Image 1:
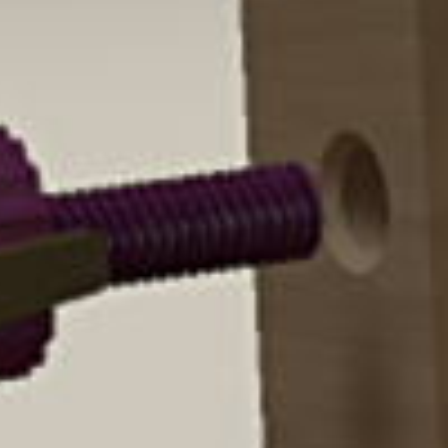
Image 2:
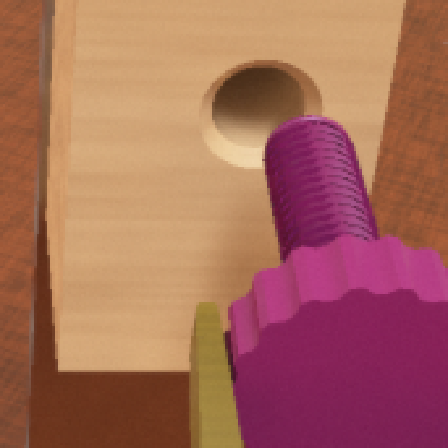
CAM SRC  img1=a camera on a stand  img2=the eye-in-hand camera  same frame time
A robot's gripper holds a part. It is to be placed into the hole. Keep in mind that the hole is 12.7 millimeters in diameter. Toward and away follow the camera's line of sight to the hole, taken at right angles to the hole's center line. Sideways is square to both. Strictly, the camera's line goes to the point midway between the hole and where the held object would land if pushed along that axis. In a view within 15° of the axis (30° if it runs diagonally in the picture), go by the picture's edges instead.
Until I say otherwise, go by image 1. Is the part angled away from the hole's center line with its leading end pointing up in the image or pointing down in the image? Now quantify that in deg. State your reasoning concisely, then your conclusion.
Leading end at [302, 210]
20 mm back along its center line: [146, 231]
If it were straight, that would be at [150, 227]
The difference has a component of 4.2 px down in the image
At about 8.82 px/mm, that's 4.2 / 8.82 = 0.5 mm
Its back end leans asin(0.5 / 20) = 1° that way, so its leading end points up in the image
So: 1 degree up

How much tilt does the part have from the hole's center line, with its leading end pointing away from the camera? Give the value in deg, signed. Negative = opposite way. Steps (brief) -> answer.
Leading end at [302, 210]
20 mm back along its center line: [146, 231]
If it were straight, that would be at [150, 227]
The difference has a component of 4.9 px away from the camera
At about 4.07 px/mm, that's 4.9 / 4.07 = 1.2 mm
Its back end leans asin(1.2 / 20) = 3° that way, so its leading end points towards the camera
So: -3

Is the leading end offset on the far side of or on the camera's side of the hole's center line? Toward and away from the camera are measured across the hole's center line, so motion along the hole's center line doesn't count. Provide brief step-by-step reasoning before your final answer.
Image 1: leading end at [302, 210], hole at [352, 201]
Image 2: leading end at [307, 152], hole at [261, 115]
Let g be the gap along the axis, d the offset away from image 1's camera, and s the offset downward in image 1
s ≈ 0.4 mm
In image 1 it looks 5.9 mm out along the axis: 0.87 g + 0.5 d = 5.9
In image 2 it looks 4.2 mm across the axis (right is positive): -0.96 d - 0.28 s = 4.2
Solving: g = 9.4 mm, d = -4.5 mm
So: Camera's side

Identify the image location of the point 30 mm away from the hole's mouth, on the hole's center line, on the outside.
[127, 226]

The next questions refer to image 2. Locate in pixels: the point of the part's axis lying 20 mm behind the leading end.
[329, 245]

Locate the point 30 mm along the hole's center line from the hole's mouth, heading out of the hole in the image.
[303, 245]

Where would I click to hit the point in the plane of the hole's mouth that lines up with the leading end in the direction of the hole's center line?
[294, 115]

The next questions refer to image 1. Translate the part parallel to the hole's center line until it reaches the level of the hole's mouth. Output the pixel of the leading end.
[372, 202]
